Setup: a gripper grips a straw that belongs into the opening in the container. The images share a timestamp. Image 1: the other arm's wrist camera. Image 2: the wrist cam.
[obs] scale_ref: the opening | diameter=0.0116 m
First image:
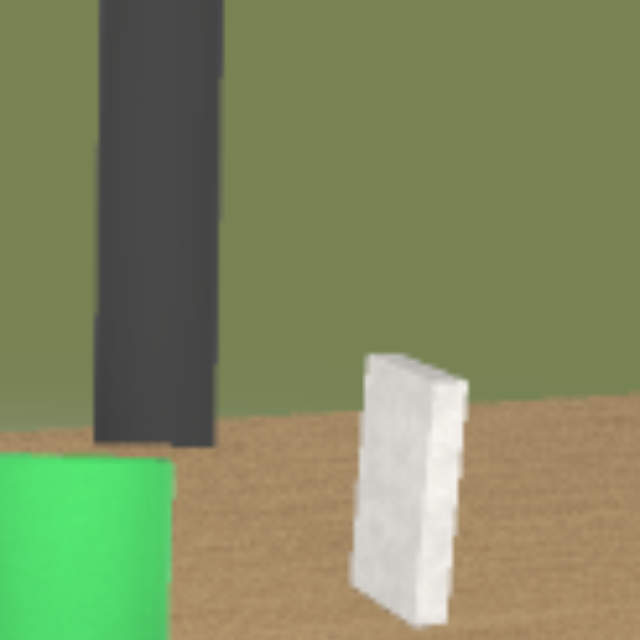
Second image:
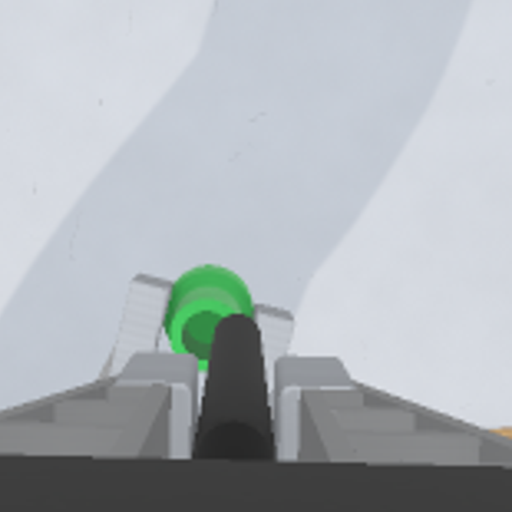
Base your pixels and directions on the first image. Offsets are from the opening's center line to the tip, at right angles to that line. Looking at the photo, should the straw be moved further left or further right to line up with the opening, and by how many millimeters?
Further left, 7 mm
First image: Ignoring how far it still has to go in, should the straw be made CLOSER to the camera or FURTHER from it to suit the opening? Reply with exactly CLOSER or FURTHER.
CLOSER
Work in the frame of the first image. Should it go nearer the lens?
Yes
